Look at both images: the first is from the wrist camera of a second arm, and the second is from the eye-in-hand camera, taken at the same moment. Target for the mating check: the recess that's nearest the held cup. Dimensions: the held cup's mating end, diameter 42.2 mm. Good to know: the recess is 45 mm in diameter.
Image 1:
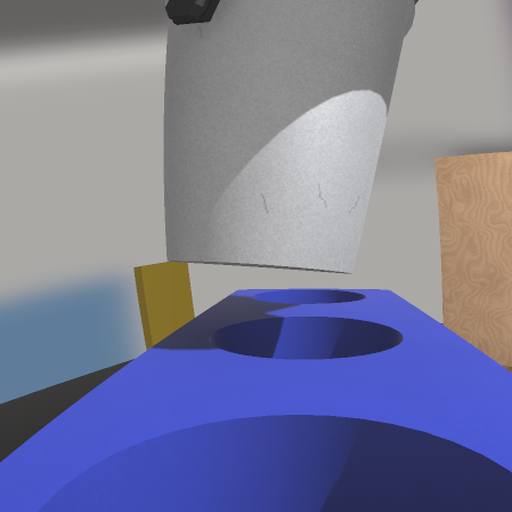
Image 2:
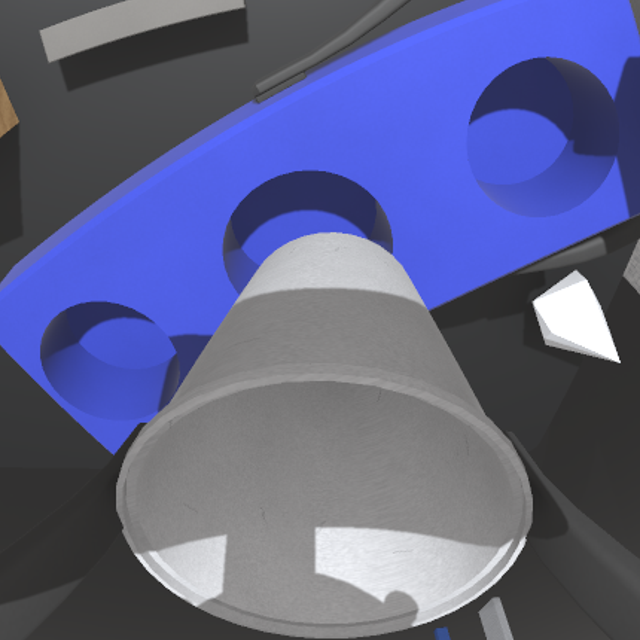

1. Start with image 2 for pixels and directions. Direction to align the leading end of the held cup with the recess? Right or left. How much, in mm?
Left, 3.5 mm
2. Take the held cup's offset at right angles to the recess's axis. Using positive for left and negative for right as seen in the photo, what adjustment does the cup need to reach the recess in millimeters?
+3.5 mm
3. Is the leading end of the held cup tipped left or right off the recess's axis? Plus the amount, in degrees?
Right, 6.0 degrees
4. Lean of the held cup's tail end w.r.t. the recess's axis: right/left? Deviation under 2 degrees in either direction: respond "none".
Left
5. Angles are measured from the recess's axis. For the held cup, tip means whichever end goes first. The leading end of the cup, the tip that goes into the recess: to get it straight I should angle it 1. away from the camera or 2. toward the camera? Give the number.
2
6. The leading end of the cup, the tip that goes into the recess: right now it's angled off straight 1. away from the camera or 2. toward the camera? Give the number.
1
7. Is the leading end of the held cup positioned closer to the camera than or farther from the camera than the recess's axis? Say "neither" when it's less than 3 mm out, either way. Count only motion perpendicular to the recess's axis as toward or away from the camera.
Farther
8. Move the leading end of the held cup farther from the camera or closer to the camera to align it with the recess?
Closer
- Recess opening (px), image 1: (306, 333)
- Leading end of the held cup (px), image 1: (260, 266)
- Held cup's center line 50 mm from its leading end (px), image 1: (280, 67)
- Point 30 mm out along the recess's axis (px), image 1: (305, 202)
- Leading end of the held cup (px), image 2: (331, 312)
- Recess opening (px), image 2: (308, 252)
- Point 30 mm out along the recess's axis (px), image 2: (315, 311)
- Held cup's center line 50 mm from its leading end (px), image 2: (325, 453)
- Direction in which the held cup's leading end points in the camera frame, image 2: [-0.02, -0.60, 0.80]
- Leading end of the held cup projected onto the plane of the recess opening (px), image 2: (326, 282)
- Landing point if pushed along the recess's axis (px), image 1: (261, 333)
